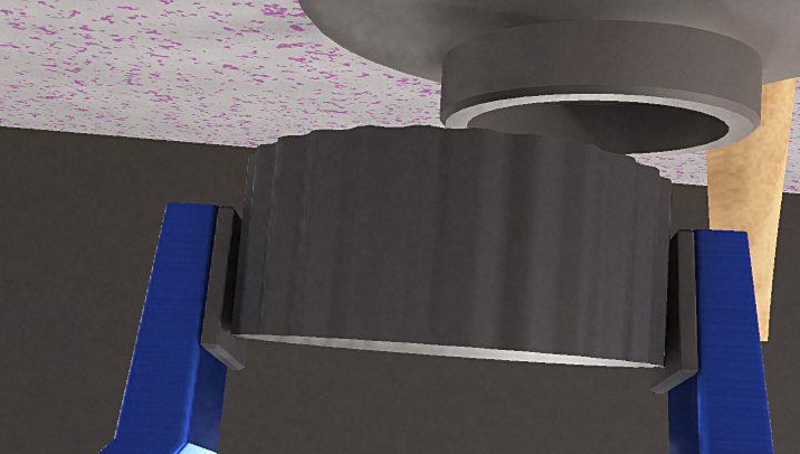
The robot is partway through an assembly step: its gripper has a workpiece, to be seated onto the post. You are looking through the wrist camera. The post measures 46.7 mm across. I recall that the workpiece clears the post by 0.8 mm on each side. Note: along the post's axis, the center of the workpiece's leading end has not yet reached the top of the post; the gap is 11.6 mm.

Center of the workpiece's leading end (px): (458,183)
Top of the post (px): (594,131)
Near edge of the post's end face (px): (608,94)
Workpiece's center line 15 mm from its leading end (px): (450,299)
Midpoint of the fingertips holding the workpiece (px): (453,236)
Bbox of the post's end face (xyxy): [445, 93, 752, 157]
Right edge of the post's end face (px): (748,135)
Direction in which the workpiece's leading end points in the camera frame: [0.07, -0.99, 0.11]
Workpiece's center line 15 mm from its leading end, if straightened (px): (452,300)
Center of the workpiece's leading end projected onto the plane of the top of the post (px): (462,94)
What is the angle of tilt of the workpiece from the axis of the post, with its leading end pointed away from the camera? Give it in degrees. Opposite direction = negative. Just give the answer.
4
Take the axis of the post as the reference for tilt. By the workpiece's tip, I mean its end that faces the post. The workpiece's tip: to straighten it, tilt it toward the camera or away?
Toward, by 4°.
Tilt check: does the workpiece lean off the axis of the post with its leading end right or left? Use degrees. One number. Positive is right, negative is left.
1
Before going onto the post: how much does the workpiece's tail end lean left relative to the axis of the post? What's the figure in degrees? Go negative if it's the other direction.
1
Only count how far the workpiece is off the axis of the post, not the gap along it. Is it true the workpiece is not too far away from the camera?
Yes
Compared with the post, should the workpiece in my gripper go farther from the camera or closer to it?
It should go farther from the camera.
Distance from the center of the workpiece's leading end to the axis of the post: 27 mm
